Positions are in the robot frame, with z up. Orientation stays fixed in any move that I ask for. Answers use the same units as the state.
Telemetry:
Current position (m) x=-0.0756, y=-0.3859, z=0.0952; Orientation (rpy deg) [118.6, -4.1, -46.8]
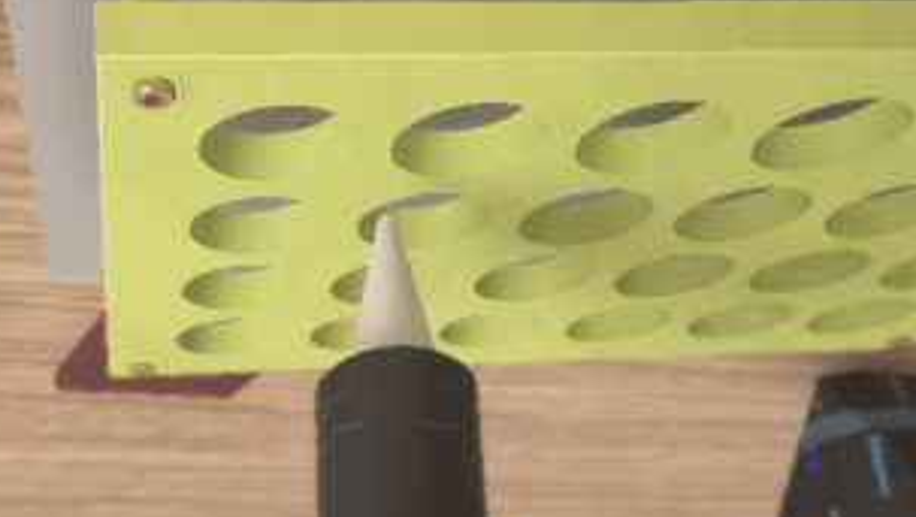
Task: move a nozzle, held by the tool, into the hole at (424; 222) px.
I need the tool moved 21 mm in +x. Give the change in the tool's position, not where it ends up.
x=0.0210, y=0.0000, z=0.0000
